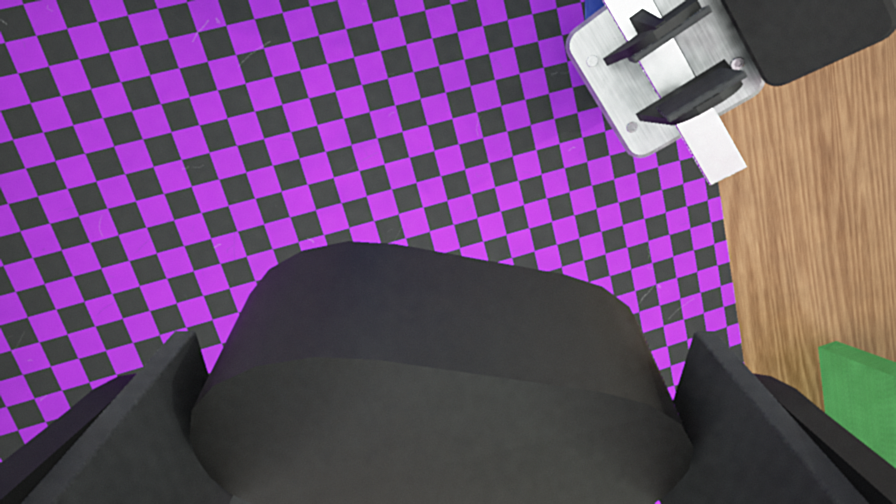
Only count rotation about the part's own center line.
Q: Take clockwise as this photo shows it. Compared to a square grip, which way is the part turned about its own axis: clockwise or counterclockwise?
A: Clockwise

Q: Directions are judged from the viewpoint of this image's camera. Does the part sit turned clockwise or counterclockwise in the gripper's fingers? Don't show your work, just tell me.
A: Clockwise

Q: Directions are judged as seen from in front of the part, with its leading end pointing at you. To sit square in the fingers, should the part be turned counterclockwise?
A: No

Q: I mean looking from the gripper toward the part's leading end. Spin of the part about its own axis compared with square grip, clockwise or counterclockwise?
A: Clockwise
